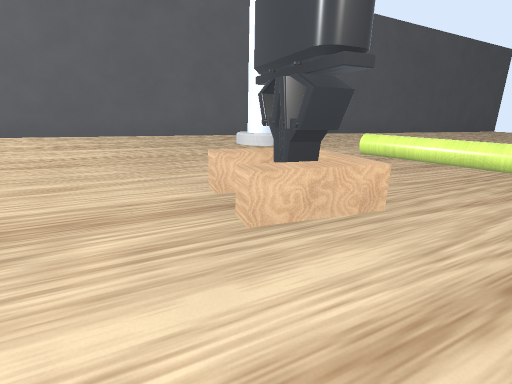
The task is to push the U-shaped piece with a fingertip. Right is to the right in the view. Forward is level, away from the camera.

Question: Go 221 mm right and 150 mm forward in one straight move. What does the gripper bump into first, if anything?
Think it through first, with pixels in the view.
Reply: Path of the gripper's tip: (295, 163) to (465, 146)
Height above the table: 23 mm to 23 mm
After 9 mm, a finger hits the U-shaped piece at (320, 162).
Answer: The U-shaped piece
